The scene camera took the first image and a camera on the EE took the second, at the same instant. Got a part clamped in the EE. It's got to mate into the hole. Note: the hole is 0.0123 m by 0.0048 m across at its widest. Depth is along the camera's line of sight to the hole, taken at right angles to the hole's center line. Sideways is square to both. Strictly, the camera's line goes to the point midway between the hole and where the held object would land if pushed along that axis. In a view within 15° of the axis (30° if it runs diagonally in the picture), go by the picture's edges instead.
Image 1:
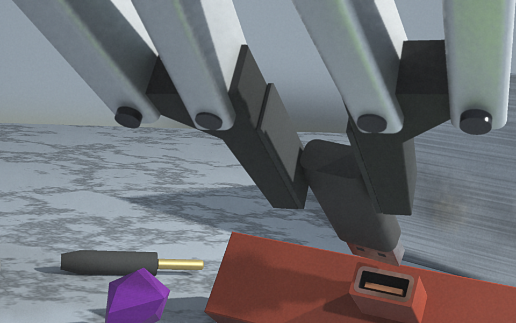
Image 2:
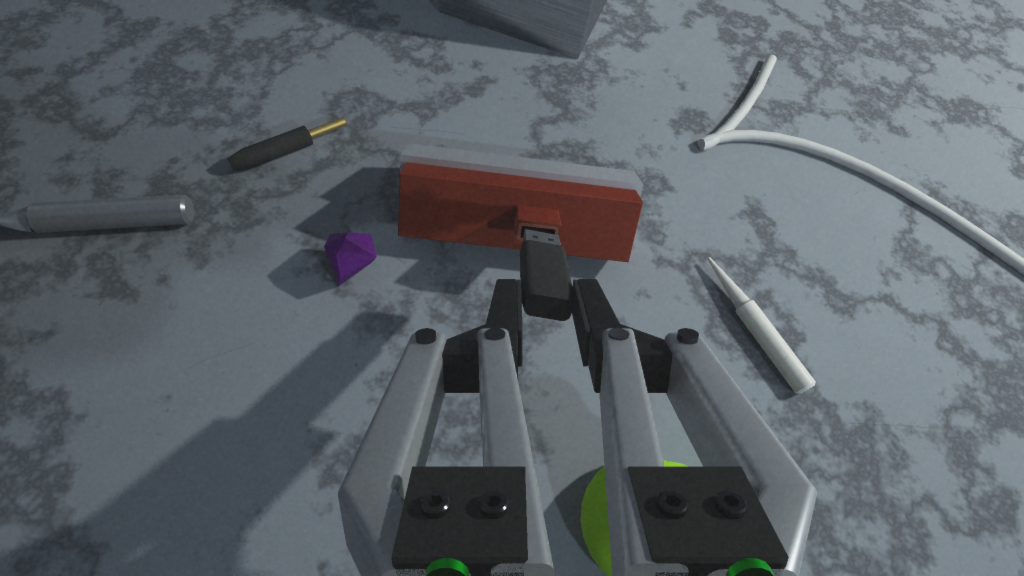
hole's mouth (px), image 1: (383, 283)
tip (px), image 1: (378, 252)
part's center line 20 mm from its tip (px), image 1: (362, 218)
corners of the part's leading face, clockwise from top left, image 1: (358, 237), (405, 250), (399, 267), (352, 254)
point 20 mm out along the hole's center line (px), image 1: (368, 254)
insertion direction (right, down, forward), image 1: [0.31, 0.46, 0.83]
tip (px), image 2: (540, 237)
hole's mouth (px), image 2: (537, 233)
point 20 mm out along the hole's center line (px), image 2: (539, 256)
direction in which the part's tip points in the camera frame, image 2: [0.00, -0.46, 0.89]
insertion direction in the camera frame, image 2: [0.01, -0.46, 0.89]
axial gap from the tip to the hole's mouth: 12.6 mm
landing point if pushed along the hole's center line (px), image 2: (539, 224)
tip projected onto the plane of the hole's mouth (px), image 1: (387, 270)

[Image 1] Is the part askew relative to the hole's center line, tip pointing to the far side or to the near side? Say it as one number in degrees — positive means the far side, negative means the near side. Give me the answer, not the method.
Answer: 0

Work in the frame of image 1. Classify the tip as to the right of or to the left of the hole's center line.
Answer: right

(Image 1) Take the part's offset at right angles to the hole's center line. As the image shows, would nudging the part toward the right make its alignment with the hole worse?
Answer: Yes

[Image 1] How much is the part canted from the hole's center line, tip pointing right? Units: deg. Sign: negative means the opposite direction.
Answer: 0

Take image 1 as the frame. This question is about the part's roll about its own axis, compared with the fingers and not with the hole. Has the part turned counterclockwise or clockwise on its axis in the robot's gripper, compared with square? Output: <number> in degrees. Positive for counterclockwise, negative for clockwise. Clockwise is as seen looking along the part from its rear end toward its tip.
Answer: -11

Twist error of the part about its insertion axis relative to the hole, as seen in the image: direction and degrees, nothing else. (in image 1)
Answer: clockwise 4°

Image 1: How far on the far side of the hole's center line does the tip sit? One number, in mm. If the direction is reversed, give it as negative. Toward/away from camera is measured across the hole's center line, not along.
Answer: 2.7

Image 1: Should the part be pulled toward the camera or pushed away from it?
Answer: pulled
